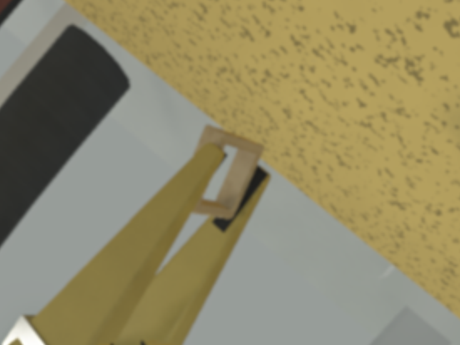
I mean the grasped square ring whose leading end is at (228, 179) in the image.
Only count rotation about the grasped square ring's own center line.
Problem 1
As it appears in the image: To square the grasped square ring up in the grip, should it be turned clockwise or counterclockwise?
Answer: Clockwise
